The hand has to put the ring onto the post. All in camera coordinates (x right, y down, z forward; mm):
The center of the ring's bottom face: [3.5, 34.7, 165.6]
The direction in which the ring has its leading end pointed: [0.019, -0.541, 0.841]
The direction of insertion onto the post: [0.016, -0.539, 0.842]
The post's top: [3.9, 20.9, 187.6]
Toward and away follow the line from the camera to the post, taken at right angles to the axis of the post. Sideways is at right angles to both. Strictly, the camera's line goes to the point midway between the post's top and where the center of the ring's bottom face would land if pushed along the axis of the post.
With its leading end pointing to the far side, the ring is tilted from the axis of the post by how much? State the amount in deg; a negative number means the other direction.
-0.1
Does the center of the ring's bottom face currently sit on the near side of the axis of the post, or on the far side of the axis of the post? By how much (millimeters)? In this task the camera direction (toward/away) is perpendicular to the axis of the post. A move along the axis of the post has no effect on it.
0 mm
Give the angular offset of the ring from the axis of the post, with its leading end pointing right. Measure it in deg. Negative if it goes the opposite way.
0.2
